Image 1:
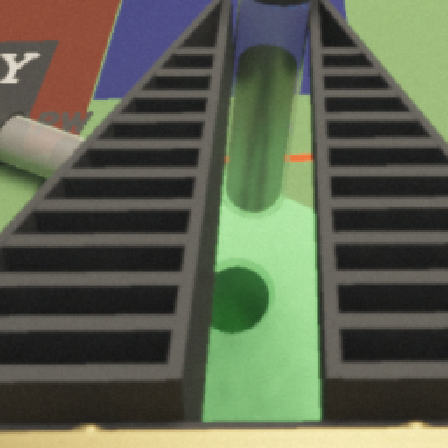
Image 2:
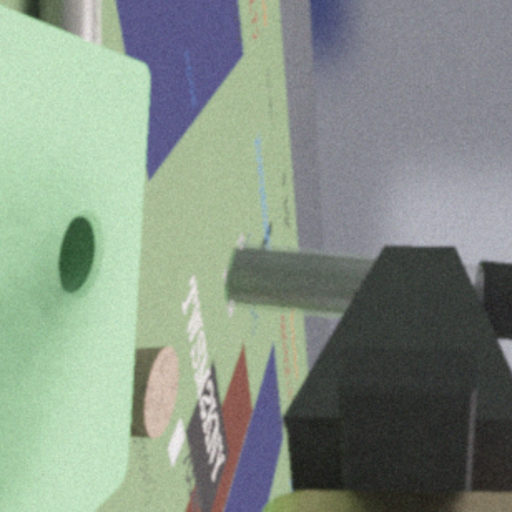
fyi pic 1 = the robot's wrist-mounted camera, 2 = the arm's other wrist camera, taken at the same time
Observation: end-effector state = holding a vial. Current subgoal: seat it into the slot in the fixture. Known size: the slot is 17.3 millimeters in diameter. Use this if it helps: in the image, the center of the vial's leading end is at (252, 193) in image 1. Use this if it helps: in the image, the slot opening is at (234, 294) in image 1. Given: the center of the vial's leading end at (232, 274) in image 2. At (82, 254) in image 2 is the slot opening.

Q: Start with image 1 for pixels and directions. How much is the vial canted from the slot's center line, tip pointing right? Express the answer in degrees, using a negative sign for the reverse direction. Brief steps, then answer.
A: Tip at (252, 193)
50 mm back along its center line: (273, 13)
If it were straight, that would be at (247, 12)
The difference has a component of 26.2 px right
At about 4.91 px/mm, that's 26.2 / 4.91 = 5.3 mm
Its rear end leans asin(5.3 / 50) = 6° that way, so its tip points left
Final answer: -6
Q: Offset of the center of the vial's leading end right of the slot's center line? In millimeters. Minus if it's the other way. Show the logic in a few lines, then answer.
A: Tip at (252, 193), slot at (234, 294)
Gap along the axis ≈ 33.5 mm
Pushed straight in, it lands at (255, 294)
Its miss has a component of 20.8 px right
Scale that way ≈ 4.08 px/mm
Offset = 20.8 / 4.08 = 5.1 mm
Final answer: +5.1
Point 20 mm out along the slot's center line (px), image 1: (232, 236)
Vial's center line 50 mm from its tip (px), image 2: (444, 294)
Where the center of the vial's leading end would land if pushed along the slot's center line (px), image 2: (86, 272)
